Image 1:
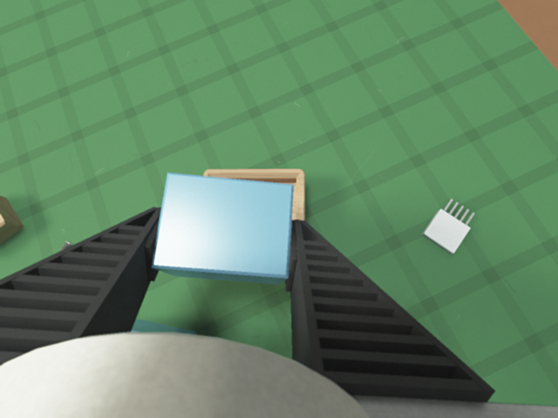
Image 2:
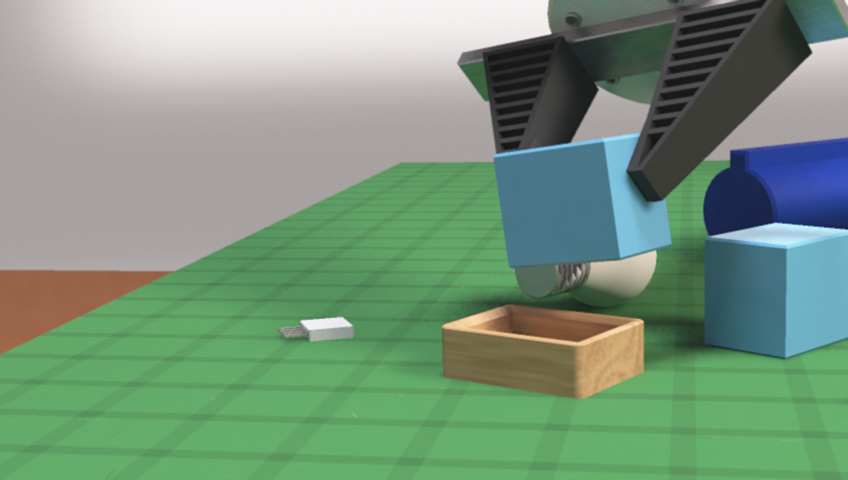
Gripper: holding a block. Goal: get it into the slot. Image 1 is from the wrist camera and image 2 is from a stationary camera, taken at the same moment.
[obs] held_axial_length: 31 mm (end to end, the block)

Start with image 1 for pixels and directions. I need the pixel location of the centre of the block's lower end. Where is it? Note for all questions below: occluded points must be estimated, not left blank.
(231, 243)
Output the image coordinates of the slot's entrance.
(251, 207)
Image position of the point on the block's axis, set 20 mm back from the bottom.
(228, 231)
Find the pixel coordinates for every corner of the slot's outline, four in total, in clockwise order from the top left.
(211, 176), (296, 176), (295, 239), (206, 238)
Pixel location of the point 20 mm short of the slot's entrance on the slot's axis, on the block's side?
(243, 191)
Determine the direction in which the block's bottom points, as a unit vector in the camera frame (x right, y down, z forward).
[-0.08, 0.27, 0.96]
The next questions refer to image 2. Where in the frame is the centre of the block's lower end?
(590, 258)
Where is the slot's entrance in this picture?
(542, 322)
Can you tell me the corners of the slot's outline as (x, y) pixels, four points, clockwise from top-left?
(456, 325), (513, 307), (628, 320), (575, 340)
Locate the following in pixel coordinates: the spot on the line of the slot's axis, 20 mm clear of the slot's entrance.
(541, 247)
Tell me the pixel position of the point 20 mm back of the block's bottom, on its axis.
(579, 184)
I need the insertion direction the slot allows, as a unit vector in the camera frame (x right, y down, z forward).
[0.03, 0.99, 0.14]
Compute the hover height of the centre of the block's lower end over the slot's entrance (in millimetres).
15 mm
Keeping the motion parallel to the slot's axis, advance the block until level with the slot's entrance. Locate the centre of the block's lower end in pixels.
(590, 312)
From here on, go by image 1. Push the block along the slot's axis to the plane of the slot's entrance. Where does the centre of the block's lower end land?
(239, 249)
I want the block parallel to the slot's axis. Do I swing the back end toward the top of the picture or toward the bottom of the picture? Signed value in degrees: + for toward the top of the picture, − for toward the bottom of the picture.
1
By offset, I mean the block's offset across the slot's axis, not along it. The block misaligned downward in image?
Yes
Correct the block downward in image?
No
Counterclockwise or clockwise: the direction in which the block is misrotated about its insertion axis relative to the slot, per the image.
clockwise
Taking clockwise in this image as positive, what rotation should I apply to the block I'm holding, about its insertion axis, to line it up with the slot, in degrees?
-3°
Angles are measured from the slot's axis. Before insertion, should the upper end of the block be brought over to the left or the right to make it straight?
left
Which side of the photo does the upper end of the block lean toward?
The right.
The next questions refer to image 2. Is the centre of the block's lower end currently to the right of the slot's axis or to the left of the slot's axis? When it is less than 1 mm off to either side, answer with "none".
right
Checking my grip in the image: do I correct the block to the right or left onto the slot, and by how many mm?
Left, 13 mm
